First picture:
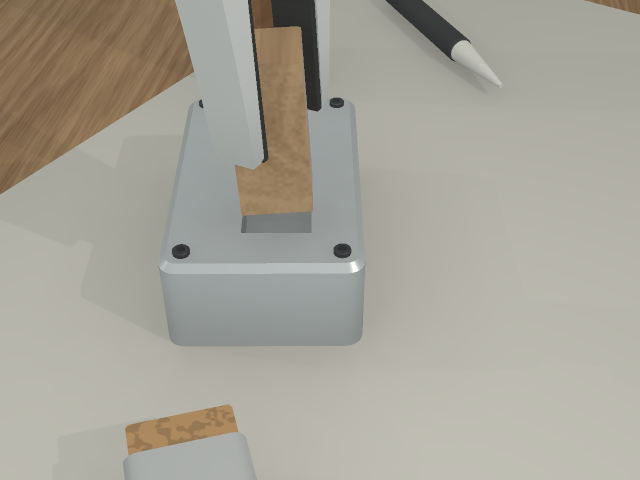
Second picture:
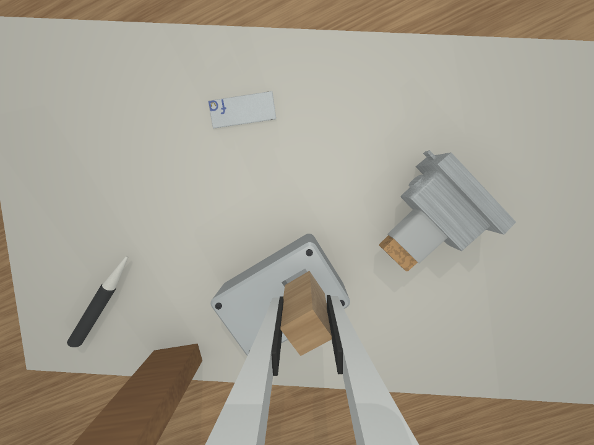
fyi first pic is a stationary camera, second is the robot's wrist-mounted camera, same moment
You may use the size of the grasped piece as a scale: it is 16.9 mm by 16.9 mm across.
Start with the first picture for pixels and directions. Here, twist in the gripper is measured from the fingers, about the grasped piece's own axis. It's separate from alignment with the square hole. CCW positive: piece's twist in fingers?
+31°
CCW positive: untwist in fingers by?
-31°
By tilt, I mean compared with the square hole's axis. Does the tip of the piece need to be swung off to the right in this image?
No.
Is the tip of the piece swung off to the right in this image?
Yes.
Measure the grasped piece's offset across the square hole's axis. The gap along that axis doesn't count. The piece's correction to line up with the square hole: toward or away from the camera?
Away
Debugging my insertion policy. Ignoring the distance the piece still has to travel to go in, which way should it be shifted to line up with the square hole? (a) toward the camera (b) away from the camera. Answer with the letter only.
b
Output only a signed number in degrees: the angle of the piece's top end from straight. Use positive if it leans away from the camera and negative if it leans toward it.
2
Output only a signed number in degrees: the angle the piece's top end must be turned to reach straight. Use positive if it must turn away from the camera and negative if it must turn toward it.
-2
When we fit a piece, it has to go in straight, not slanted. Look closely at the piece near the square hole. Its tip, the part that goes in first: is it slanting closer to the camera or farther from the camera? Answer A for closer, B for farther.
A
